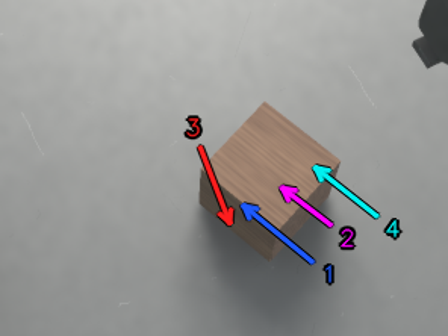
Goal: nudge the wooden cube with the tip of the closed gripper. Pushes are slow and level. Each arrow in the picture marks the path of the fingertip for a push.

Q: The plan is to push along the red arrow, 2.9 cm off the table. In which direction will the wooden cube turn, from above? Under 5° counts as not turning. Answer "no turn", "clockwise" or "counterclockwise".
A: counterclockwise
